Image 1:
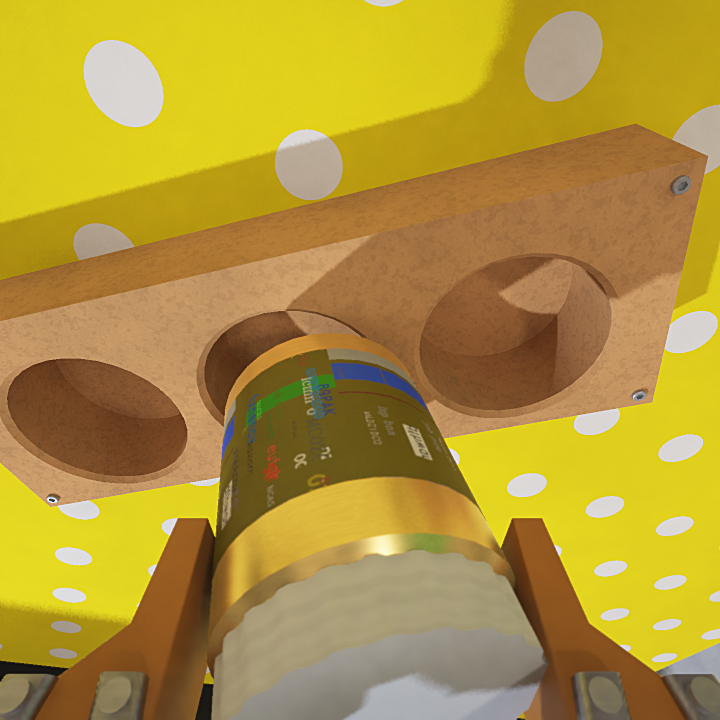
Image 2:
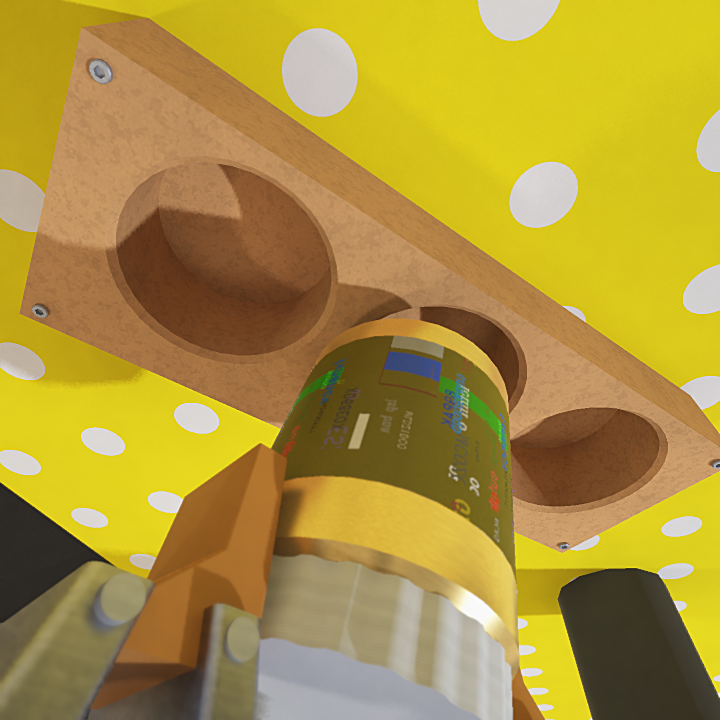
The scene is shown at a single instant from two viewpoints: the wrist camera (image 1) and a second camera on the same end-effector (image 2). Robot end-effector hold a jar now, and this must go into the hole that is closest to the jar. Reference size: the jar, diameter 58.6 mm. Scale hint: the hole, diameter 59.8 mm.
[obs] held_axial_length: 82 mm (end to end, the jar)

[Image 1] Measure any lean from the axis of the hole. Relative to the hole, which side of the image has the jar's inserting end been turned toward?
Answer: Left
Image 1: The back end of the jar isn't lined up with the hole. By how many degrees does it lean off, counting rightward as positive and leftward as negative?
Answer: +9°
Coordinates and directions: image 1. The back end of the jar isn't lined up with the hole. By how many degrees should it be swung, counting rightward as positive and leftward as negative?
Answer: -9°
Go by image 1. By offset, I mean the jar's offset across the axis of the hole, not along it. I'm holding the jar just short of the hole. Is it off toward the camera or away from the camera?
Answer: It's off toward the camera.
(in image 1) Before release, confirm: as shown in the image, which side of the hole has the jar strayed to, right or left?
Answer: Right
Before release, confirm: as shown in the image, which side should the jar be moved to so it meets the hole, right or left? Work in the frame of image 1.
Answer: Left
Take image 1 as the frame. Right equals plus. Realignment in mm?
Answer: -9.7 mm
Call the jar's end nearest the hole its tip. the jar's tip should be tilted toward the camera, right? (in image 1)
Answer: yes
